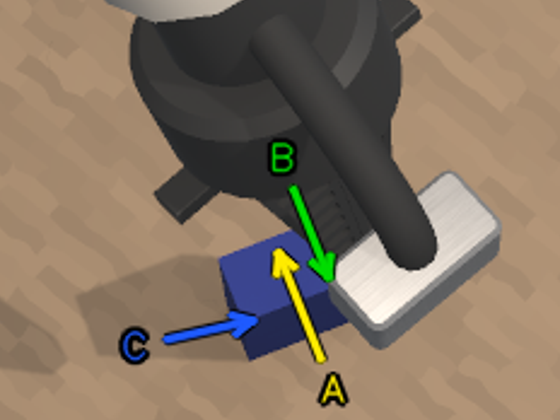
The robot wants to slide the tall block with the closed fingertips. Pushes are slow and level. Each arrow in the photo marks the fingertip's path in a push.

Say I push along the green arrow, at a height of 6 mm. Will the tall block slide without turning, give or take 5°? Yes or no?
No
